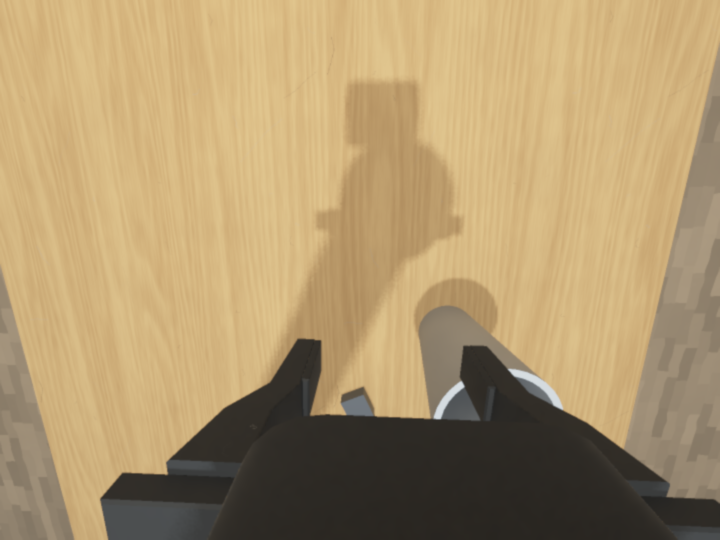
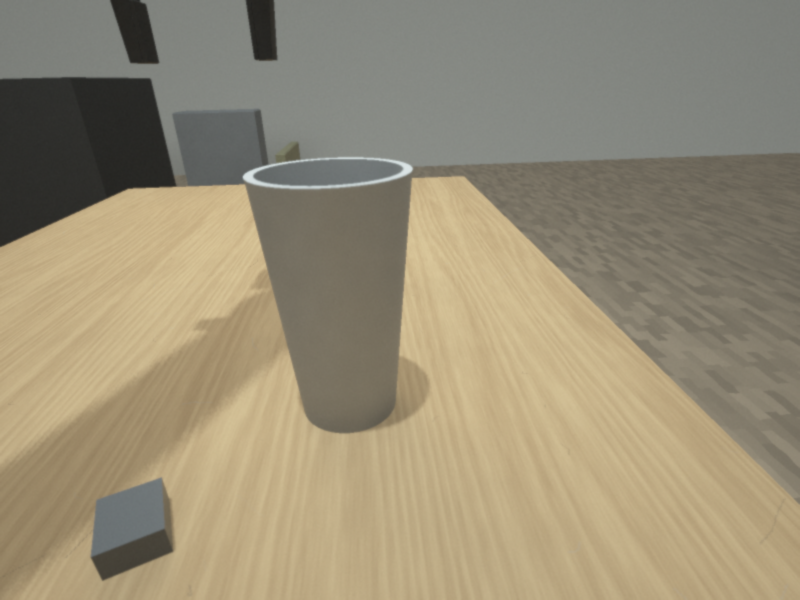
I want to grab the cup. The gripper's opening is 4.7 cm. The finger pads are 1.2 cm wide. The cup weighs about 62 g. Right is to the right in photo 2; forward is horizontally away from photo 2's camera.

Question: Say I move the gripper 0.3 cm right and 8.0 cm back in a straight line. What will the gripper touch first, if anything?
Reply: Nothing
